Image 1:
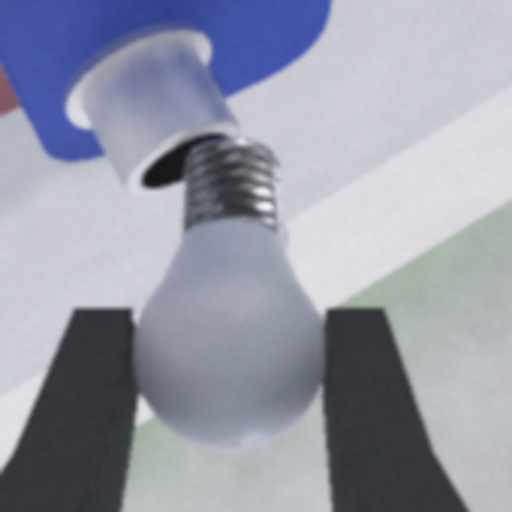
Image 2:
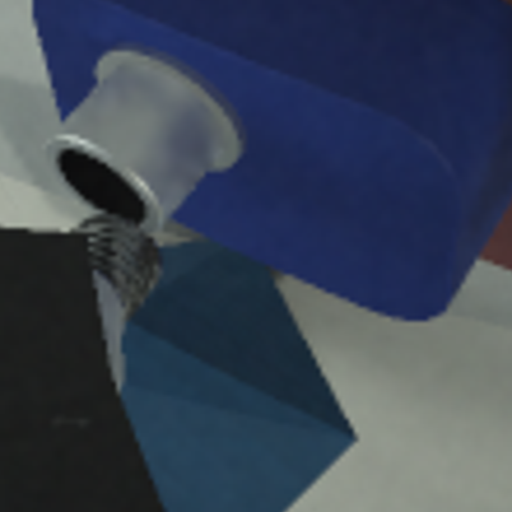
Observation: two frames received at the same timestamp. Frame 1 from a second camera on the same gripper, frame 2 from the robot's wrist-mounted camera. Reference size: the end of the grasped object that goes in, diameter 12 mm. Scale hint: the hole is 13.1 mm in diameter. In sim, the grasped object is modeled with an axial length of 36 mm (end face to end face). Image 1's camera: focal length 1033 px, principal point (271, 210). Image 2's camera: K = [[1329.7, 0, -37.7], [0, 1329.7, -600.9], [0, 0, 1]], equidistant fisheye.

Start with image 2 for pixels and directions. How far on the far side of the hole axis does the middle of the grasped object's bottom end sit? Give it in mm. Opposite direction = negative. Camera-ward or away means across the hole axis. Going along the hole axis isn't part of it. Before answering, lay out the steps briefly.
Image 2: leading end at (116, 254), hole at (101, 187)
Image 1: leading end at (232, 162), hole at (184, 161)
Let g be the gap along the axis, d the offset away from image 2's camera, and s the offset to the right in image 2
s ≈ 6.7 mm
In image 2 it looks 5.2 mm out along the axis: 0.93 g + 0.38 d - 0.01 s = 5.2
In image 1 it looks 5.1 mm across the axis (right is positive): 0.83 d + 0.56 s = 5.1
Solving: g = 5.0 mm, d = 1.6 mm
=> +1.6

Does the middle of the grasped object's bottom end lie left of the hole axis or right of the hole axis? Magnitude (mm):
6.7 mm right

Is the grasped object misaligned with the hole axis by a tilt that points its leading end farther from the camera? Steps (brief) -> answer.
If it were straight, the grasped object would be seen about 70° from end-on
It's seen about 39° from end-on
Its tail end leans 70 - 39 = 31° closer to the camera, so its leading end points farther from the camera
=> Yes
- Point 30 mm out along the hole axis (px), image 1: (297, 363)
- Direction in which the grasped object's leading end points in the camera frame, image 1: [-0.01, -0.85, 0.53]
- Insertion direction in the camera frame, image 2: [0.65, -0.40, 0.65]
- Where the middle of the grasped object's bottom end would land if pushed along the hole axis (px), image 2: (142, 225)
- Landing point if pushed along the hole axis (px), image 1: (214, 130)
